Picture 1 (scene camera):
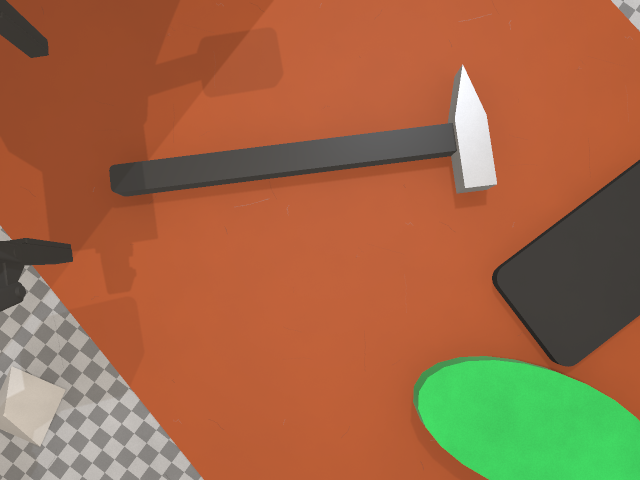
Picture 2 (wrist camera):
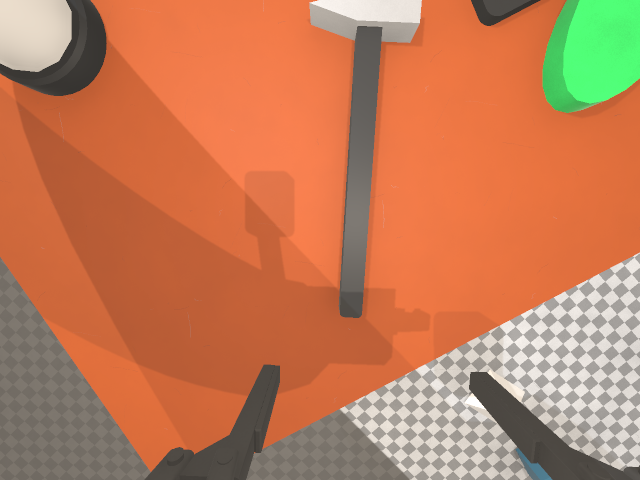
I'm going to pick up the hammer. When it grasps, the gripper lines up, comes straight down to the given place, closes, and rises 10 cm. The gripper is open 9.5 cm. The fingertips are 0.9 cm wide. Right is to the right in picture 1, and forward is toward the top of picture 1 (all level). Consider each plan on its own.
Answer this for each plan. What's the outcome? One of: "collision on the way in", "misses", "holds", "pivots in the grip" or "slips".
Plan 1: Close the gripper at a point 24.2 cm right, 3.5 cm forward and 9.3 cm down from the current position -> slips
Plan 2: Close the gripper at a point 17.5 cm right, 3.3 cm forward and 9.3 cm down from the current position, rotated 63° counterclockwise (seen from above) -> collision on the way in
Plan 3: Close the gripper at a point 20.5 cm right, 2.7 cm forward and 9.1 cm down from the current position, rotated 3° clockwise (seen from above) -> holds
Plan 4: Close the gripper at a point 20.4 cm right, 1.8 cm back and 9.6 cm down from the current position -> collision on the way in
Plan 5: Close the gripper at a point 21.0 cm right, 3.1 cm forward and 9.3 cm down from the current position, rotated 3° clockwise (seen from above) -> holds
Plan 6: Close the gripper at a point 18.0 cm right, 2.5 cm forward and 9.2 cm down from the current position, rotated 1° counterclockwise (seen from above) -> holds
